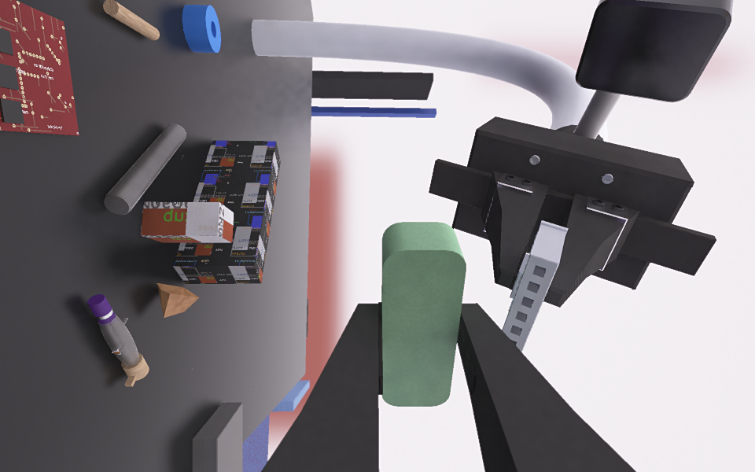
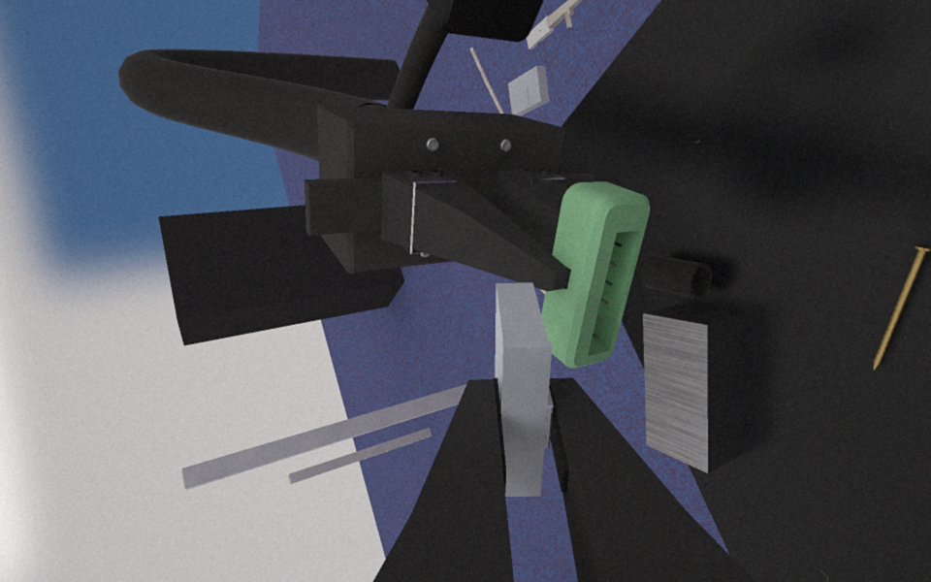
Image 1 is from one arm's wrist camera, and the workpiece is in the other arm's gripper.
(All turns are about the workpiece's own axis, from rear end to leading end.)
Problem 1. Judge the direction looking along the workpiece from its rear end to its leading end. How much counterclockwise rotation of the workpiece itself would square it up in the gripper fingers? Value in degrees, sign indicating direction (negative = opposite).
0.0
